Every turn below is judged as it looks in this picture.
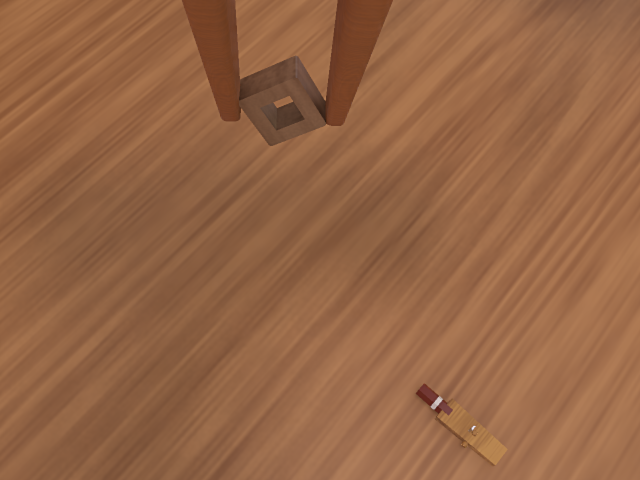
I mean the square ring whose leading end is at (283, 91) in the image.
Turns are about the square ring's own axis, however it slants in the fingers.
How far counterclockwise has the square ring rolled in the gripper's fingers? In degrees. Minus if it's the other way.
30
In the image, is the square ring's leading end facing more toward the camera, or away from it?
Away
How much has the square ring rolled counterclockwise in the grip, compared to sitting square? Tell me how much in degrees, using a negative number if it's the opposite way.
30
